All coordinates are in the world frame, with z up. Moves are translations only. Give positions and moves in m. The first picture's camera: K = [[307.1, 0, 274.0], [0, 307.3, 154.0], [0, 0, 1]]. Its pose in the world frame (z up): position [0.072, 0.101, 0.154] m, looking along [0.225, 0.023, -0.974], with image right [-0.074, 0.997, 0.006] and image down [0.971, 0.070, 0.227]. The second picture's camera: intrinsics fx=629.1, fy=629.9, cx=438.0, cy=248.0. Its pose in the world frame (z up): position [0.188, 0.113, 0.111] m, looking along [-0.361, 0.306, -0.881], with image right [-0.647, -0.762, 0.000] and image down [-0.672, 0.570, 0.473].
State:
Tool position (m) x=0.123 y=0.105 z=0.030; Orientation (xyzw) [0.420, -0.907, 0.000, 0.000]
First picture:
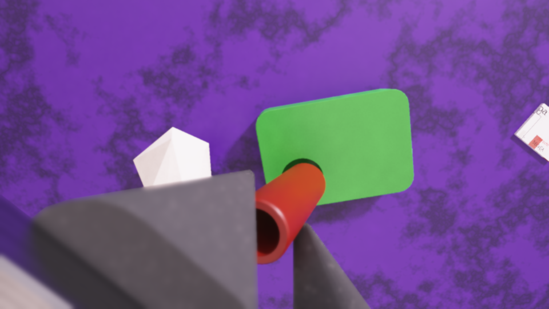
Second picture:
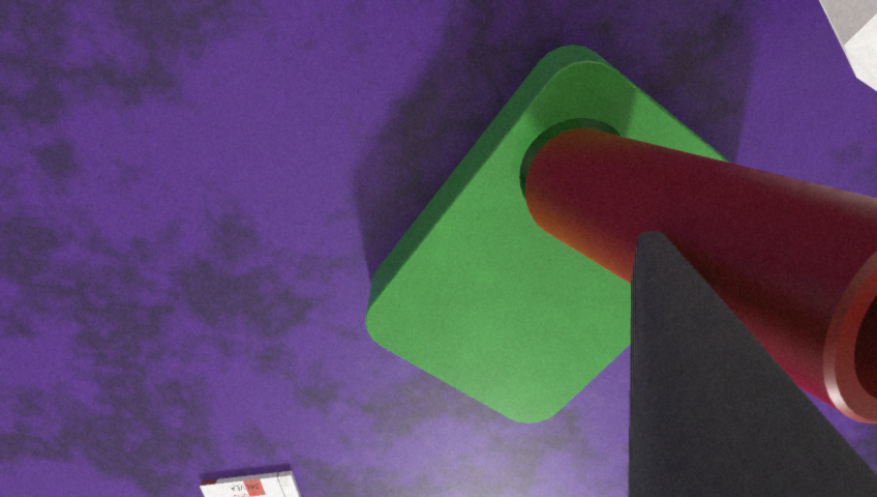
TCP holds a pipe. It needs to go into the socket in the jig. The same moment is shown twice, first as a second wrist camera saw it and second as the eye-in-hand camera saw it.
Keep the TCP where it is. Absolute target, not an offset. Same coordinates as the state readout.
x=0.123 y=0.105 z=0.030
